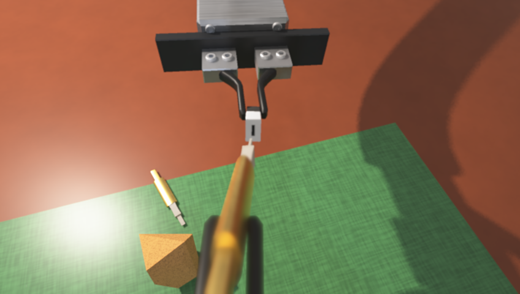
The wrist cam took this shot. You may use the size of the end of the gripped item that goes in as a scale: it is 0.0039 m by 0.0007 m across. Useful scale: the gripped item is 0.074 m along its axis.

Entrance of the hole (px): (253, 130)
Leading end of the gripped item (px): (251, 143)
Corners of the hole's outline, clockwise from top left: (252, 125), (254, 125), (254, 135), (251, 135)
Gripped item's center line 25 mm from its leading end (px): (244, 173)
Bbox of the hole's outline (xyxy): [251, 125, 254, 135]
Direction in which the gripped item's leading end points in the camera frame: [0.04, -0.34, 0.94]
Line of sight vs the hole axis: 17°
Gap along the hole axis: 13 mm
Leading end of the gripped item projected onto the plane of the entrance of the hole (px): (251, 132)

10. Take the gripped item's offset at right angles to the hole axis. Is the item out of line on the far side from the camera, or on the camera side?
On the far side from the camera, 1 mm.

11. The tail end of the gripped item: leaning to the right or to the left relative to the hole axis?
Left

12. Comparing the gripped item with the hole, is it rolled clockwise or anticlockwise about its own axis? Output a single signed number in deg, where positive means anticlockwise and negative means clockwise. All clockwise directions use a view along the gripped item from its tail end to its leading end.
4

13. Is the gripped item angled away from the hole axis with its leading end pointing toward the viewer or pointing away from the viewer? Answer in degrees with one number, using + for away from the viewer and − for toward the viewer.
0

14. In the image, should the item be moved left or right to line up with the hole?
Right
